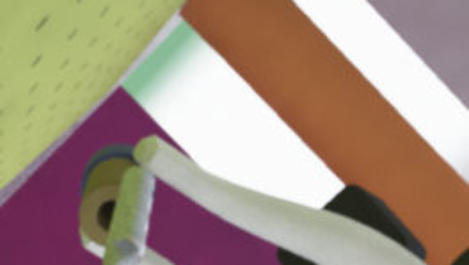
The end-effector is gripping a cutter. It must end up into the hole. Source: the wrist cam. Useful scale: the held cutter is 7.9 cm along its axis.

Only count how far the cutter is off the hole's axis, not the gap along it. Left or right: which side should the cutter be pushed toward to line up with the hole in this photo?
left
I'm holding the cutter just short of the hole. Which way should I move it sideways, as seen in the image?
Left.
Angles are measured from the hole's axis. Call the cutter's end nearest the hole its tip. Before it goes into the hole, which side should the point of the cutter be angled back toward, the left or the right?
It should be angled back toward the left.
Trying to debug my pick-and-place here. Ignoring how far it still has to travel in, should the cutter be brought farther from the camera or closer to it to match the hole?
Farther
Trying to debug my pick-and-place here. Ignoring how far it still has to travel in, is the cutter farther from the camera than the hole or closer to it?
Closer
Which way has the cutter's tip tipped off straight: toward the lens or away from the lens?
Toward the lens, by 5°.
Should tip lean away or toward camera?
away
